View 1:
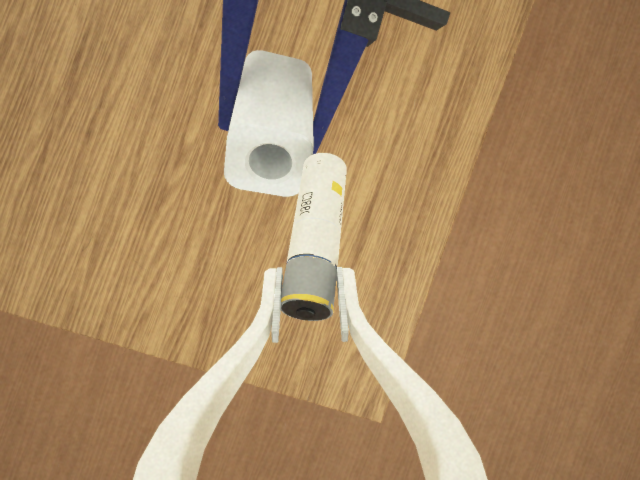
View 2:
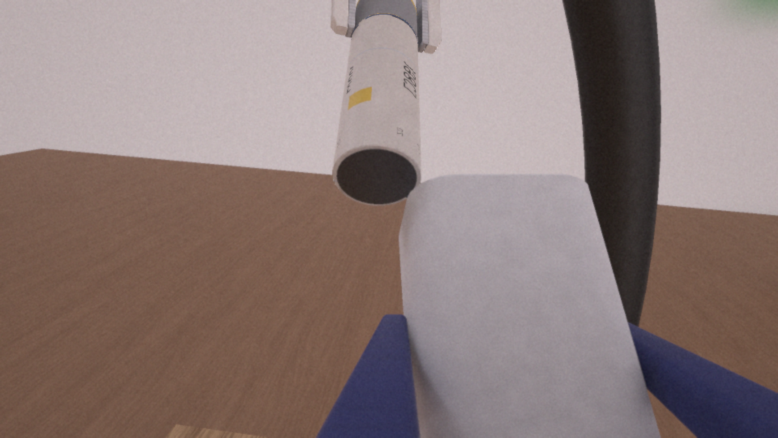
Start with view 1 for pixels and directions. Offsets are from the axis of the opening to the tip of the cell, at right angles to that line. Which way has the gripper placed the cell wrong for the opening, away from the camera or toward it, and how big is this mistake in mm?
Toward the camera, 3.0 mm.
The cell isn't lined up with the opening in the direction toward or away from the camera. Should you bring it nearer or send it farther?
Farther
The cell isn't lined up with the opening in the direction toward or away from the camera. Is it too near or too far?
Too near
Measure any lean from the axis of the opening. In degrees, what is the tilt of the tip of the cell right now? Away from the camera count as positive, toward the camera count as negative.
-10°
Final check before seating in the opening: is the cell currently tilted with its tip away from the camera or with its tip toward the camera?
It is tilted with its tip 10° toward the camera.
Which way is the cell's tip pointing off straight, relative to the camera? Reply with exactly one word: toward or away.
toward
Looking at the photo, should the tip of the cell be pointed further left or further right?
It should be pointed further left.
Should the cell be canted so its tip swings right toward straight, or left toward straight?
Left
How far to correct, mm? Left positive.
23.3 mm
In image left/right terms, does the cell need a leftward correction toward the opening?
Yes
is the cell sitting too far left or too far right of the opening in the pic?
too far right
